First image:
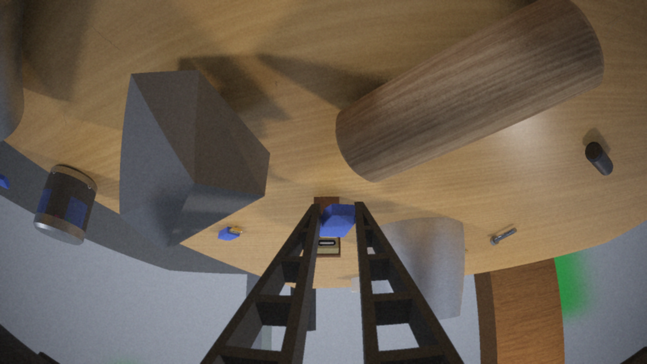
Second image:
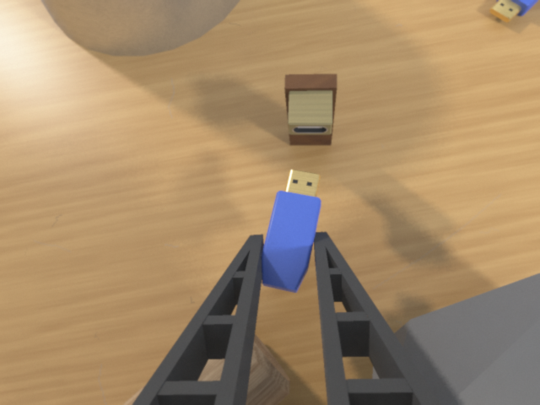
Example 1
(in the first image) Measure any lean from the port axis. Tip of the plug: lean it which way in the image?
Right
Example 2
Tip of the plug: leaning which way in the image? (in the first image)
Left
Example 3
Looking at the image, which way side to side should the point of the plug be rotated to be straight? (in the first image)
Right
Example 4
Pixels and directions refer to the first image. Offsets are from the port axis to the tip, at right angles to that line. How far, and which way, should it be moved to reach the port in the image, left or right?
1 mm left
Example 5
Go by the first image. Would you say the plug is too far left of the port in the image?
No
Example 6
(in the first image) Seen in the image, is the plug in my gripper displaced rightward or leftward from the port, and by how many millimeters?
Rightward, 1 mm
